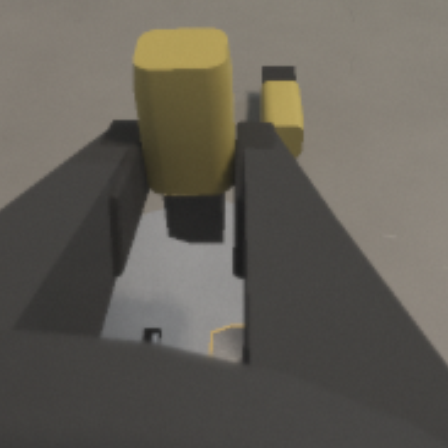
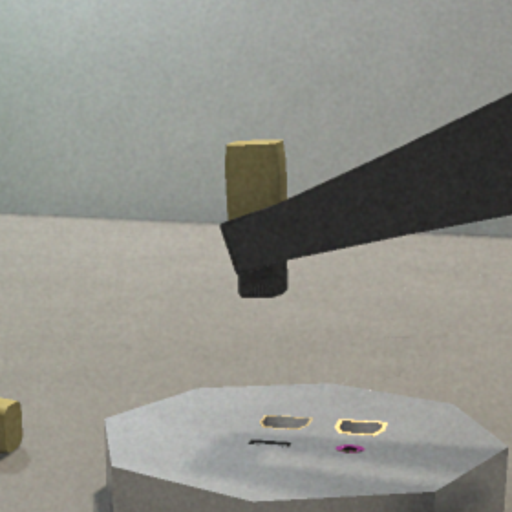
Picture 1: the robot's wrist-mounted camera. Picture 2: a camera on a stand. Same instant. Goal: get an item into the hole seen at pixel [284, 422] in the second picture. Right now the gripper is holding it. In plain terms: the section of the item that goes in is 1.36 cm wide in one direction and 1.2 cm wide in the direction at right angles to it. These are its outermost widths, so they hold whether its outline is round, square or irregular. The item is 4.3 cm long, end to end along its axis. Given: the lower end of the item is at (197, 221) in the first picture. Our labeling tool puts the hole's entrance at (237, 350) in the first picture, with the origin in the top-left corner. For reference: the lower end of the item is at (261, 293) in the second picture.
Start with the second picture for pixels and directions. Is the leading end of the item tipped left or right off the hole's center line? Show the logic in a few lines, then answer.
Leading end at (261, 293)
30 mm back along its center line: (257, 190)
If it were straight, that would be at (262, 189)
The difference has a component of 5.3 px left
At about 3.5 px/mm, that's 5.3 / 3.5 = 1.5 mm
Its top leans asin(1.5 / 30) = 3° that way, so its leading end points right
Final answer: Right
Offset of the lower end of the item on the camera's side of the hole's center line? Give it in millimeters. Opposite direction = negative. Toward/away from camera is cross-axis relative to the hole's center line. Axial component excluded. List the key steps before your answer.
The second picture: leading end at (261, 293), hole at (284, 422)
The first picture: leading end at (197, 221), hole at (237, 350)
Let g be the gap along the axis, d the offset away from the second picture's camera, and s the offset to the right in the second picture
s ≈ -7.3 mm
In the second picture it looks 37.7 mm out along the axis: 0.96 g + 0.28 d = 37.7
In the first picture it looks -9.3 mm across the axis (right is positive): 0.98 d + 0.21 s = -9.3
Solving: g = 41.6 mm, d = -7.9 mm
Final answer: +7.9
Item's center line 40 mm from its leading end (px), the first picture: (182, 64)
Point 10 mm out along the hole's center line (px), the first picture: (237, 327)
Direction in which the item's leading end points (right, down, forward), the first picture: [0.03, 0.78, 0.63]
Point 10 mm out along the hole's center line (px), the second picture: (285, 391)
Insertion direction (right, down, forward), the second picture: [0.00, 0.96, 0.26]
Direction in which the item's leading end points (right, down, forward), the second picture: [0.05, 0.95, 0.30]
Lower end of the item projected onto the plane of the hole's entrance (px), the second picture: (260, 429)
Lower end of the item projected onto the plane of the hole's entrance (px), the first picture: (201, 331)
